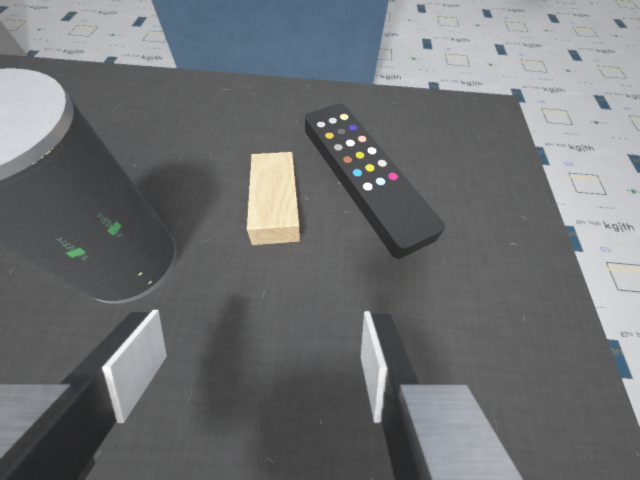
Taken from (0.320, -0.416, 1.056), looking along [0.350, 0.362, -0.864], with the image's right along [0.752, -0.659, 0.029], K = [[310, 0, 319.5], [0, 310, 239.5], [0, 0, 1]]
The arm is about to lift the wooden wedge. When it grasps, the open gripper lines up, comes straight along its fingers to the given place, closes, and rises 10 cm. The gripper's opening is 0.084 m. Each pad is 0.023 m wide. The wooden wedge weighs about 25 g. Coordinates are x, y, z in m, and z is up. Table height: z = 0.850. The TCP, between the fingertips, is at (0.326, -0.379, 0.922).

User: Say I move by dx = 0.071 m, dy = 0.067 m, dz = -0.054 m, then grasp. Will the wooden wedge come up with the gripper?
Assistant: Yes

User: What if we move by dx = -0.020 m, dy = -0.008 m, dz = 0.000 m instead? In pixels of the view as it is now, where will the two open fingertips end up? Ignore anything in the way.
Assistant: (125, 382) and (341, 382)

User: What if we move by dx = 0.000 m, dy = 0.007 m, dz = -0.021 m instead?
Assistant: (174, 333) and (346, 334)
